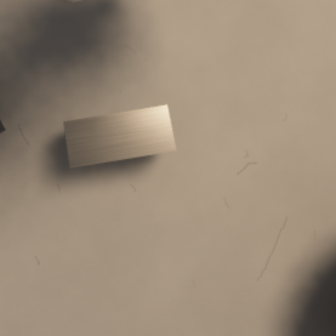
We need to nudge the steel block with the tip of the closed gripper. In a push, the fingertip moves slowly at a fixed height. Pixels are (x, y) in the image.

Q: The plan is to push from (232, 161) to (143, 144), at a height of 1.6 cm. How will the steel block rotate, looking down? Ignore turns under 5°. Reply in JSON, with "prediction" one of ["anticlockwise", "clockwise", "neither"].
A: {"prediction": "neither"}
